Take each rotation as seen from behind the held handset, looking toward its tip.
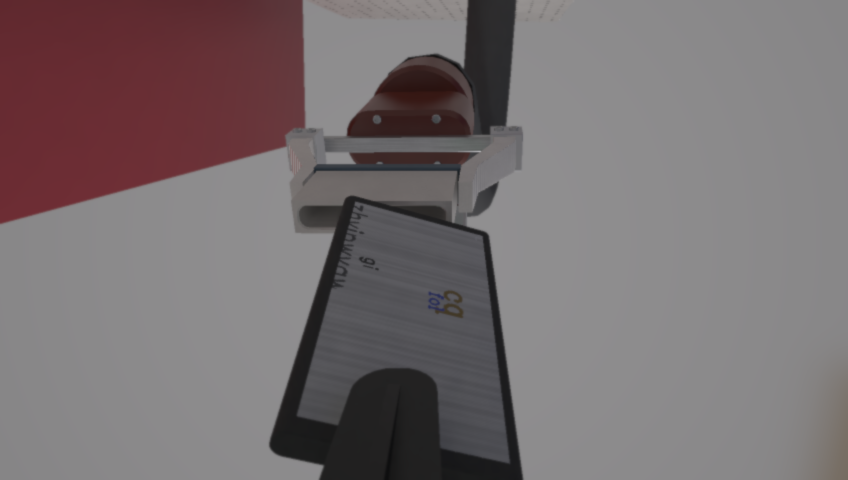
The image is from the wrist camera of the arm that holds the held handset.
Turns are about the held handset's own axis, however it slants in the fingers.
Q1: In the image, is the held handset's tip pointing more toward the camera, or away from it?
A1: Away

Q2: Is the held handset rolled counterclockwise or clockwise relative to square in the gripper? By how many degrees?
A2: Clockwise, 18.7 degrees

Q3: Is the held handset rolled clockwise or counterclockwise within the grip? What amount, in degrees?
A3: Clockwise, 18.7 degrees
